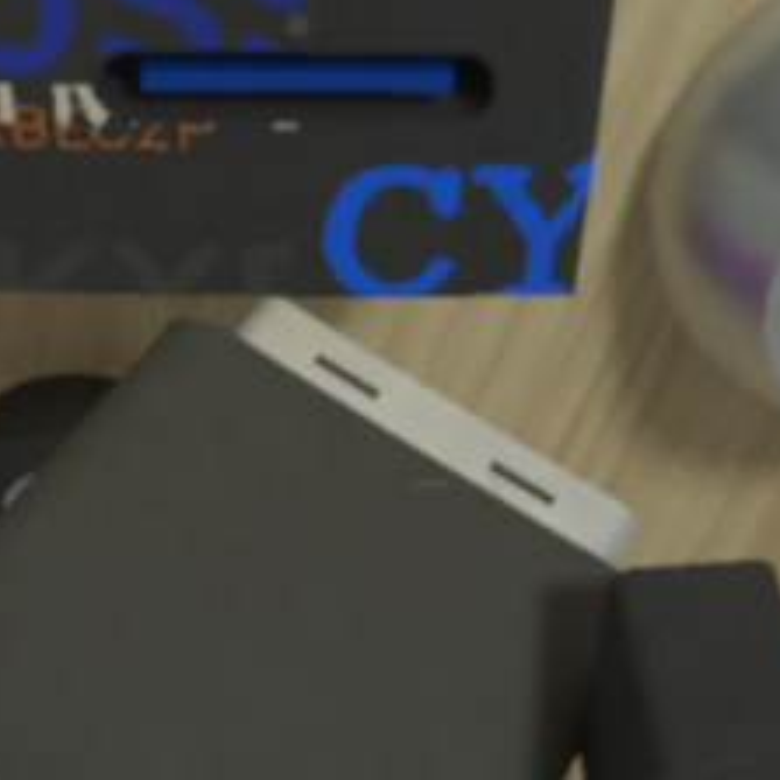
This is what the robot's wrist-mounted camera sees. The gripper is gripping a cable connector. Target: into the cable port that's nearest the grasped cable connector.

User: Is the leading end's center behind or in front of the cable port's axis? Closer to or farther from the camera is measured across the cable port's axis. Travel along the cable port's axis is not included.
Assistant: behind

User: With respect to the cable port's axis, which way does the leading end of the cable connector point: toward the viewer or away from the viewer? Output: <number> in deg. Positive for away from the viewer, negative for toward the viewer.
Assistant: -0.8

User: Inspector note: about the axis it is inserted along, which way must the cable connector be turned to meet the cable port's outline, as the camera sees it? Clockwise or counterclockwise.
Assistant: counterclockwise

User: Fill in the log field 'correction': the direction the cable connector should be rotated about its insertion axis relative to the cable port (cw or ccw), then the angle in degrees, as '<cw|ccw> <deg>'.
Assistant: ccw 15.9

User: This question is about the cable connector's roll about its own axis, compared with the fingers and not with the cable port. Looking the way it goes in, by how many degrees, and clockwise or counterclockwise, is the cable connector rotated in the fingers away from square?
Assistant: It's rotated 14.9° clockwise away from square.

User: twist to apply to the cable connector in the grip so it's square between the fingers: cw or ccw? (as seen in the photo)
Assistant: ccw

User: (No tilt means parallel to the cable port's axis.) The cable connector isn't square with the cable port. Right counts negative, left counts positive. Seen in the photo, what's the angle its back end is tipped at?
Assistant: 29.7°
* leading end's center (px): (439, 425)
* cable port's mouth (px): (297, 87)
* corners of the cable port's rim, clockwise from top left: (98, 51), (495, 53), (489, 120), (103, 118)
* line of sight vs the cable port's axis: 34.3°
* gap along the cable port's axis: 30.3 mm
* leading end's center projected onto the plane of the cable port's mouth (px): (414, 170)
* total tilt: 29.7°
